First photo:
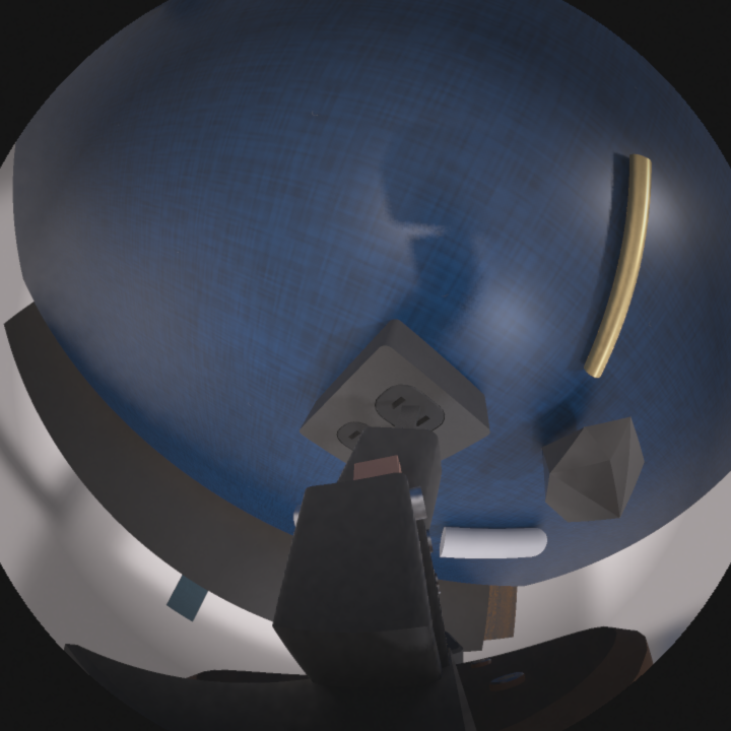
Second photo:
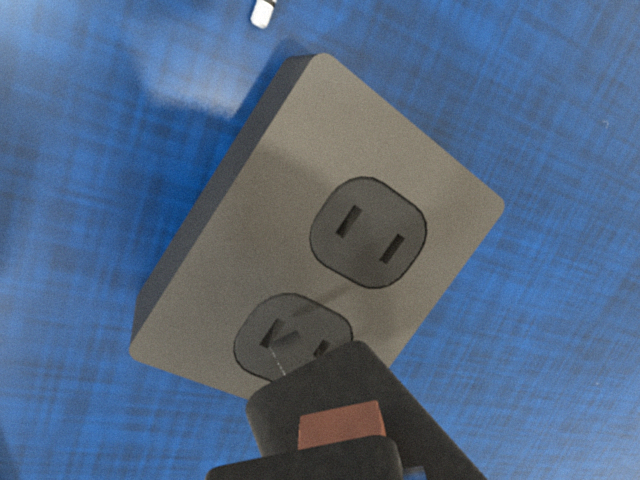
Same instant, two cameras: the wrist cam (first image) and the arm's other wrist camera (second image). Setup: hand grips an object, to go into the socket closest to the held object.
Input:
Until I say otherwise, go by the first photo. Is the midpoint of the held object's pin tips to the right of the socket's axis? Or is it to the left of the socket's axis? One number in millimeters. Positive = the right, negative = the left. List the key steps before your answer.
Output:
Leading end at [414, 420], socket at [409, 412]
Gap along the axis ≈ 4.4 mm
Pushed straight in, it lands at [415, 411]
Its miss has a component of 5.5 px to the right
Scale that way ≈ 2.65 px/mm
Offset = 5.5 / 2.65 = 2.1 mm
Answer: 2.1
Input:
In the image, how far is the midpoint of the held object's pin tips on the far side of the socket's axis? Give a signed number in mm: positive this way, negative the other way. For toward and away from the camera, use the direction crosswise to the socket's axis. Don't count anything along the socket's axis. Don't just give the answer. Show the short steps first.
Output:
The first photo: leading end at [414, 420], socket at [409, 412]
The second photo: leading end at [291, 360], socket at [295, 344]
Let g be the gap along the axis, d the offset away from the first photo's camera, and s the offset to the right in the first photo
s ≈ 2.1 mm
In the first photo it looks 2.4 mm out along the axis: 0.7 g + 0.71 d - 0.01 s = 2.4
In the second photo it looks 2.8 mm out along the axis: 0.6 g - 0.76 d - 0.26 s = 2.8
Solving: g = 4.4 mm, d = -0.9 mm
Answer: -0.9
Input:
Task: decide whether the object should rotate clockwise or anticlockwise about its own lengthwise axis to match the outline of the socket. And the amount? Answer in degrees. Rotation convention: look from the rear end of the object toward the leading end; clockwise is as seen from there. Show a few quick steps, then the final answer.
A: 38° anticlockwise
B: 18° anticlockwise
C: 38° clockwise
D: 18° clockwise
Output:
Across its leading end, its midline runs from [405, 419] to [422, 420]
Matched to the socket, that would run from [408, 423] to [420, 416]
So it's rolled about 38° clockwise
Answer: A
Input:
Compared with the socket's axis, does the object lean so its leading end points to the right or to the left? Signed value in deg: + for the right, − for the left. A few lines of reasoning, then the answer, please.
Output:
Leading end at [414, 420]
20 mm back along its center line: [400, 463]
If it were straight, that would be at [406, 465]
The difference has a component of 6.3 px to the left
At about 3.22 px/mm, that's 6.3 / 3.22 = 2.0 mm
Its rear end leans asin(2.0 / 20) = 6° that way, so its leading end points to the right
Answer: 6
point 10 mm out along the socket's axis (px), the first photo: [406, 432]
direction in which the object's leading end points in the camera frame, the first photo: [0.34, -0.53, 0.78]
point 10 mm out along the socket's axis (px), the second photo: [308, 371]
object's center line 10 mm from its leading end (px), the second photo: [309, 391]
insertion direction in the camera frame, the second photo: [-0.30, -0.34, 0.89]
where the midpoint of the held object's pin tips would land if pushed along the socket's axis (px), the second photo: [286, 349]
